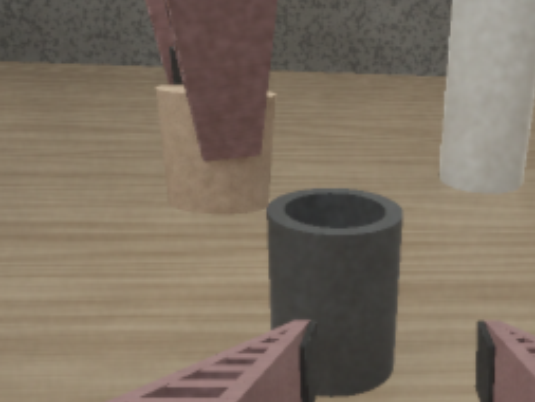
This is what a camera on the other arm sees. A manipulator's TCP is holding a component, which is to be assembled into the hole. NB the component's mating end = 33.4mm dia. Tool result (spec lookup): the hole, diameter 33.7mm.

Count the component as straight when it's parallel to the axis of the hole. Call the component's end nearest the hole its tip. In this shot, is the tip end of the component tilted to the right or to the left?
It's tilted to the left.
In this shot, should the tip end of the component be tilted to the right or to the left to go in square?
It should be tilted to the right.
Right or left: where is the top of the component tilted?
right
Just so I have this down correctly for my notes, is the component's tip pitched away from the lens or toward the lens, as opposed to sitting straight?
Toward
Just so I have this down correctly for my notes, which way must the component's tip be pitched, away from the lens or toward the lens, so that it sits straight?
Away
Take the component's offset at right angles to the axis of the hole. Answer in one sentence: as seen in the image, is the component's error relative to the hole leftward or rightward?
Its error is leftward.
